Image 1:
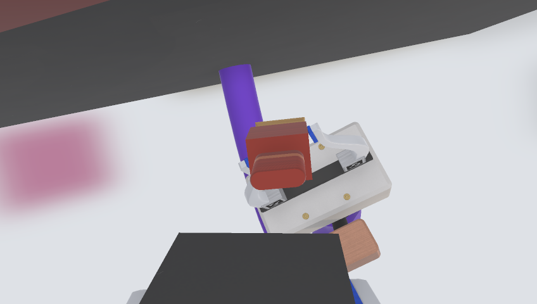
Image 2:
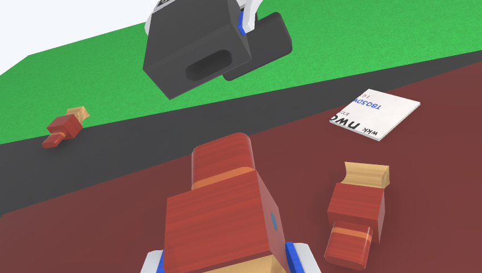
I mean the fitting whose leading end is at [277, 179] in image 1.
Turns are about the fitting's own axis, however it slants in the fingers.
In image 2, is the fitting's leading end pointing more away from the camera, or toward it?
away
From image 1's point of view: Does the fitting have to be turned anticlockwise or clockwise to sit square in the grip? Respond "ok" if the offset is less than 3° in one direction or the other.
anticlockwise
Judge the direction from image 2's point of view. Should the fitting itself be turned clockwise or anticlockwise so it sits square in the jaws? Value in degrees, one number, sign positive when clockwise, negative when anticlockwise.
22
